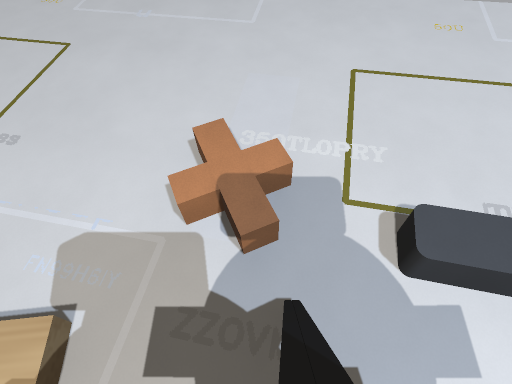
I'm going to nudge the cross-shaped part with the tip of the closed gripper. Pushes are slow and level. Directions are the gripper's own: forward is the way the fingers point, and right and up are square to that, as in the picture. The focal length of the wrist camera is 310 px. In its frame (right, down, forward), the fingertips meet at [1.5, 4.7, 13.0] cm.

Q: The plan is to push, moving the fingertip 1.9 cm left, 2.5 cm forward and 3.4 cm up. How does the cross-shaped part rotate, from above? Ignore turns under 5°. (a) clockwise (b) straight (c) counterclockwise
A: b

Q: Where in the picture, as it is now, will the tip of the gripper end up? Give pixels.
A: [249, 216]
